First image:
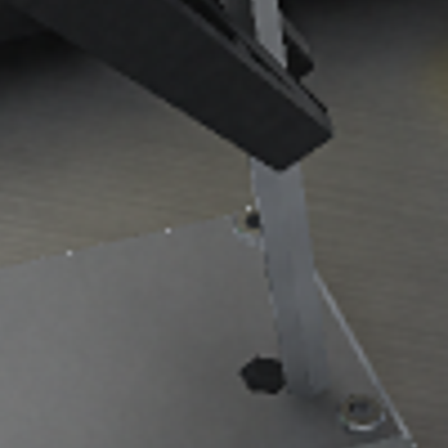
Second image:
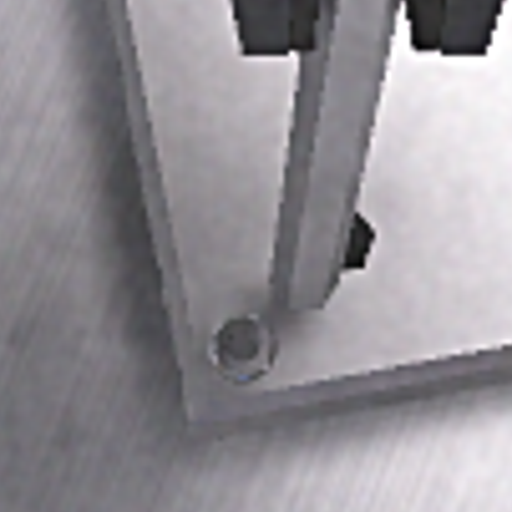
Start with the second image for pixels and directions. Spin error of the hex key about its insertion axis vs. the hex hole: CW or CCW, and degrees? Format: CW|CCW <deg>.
CW 11.1

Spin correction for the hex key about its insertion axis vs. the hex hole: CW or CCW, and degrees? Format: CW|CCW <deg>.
CCW 11.1

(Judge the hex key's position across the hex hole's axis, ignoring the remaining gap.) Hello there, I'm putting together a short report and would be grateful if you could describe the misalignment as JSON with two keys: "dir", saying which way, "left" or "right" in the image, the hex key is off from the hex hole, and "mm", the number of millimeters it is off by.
{"dir": "left", "mm": 2}

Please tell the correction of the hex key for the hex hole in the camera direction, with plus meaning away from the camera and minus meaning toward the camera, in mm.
+5 mm

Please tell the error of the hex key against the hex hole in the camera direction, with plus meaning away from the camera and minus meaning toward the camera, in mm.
-5 mm

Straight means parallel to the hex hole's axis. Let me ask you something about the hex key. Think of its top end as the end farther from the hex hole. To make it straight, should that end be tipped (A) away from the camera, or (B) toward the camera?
B
